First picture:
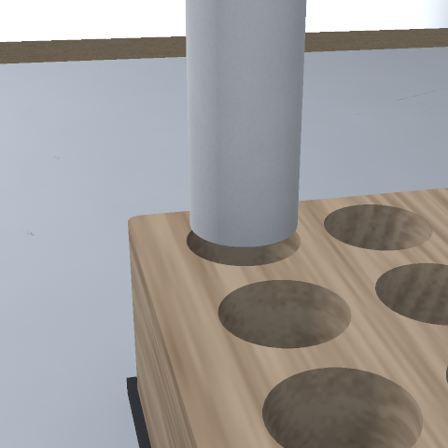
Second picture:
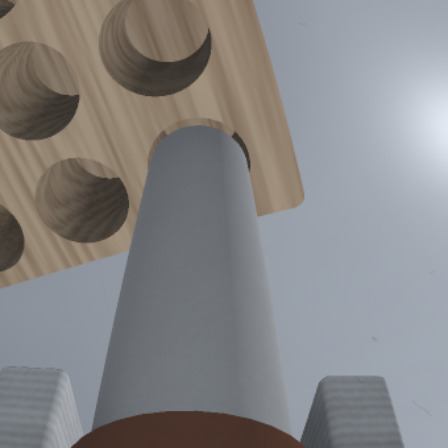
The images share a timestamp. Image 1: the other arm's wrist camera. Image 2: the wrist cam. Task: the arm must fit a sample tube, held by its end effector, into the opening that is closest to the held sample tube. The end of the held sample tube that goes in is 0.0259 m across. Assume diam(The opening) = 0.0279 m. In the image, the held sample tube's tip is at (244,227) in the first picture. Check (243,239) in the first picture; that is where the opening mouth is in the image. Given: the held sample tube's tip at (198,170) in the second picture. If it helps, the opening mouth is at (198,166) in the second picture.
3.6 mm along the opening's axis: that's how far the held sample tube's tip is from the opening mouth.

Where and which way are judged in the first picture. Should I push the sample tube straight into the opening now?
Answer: Yes. It's lined up and straight, so slide it straight in.
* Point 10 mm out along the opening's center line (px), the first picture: (244,202)
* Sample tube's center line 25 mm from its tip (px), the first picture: (244,128)
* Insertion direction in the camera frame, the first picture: [-0.04, 0.89, 0.45]
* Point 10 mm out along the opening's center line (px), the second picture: (198,181)
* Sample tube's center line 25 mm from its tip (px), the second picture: (197,214)
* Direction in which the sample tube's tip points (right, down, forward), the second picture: [0.04, -0.64, 0.77]
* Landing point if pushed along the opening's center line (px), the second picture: (198,164)
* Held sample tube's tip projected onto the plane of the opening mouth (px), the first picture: (243,240)
